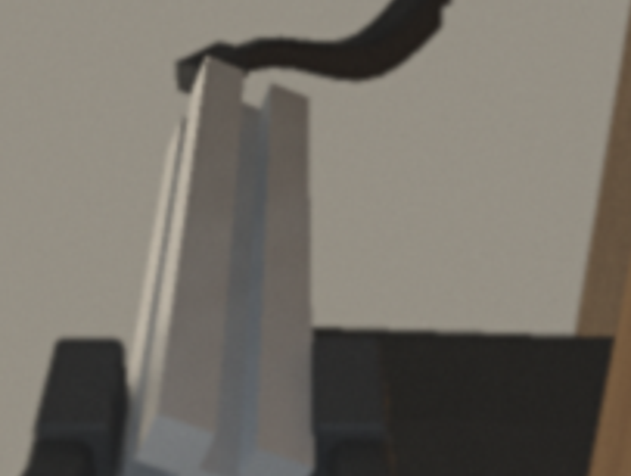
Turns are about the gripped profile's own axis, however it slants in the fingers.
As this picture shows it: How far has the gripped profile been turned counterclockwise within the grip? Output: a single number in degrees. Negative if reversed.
-23
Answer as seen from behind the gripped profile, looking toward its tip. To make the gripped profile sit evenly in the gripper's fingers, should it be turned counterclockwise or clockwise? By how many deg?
23° counterclockwise
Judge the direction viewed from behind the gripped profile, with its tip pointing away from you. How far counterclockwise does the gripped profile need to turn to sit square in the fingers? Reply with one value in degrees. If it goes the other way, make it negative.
23
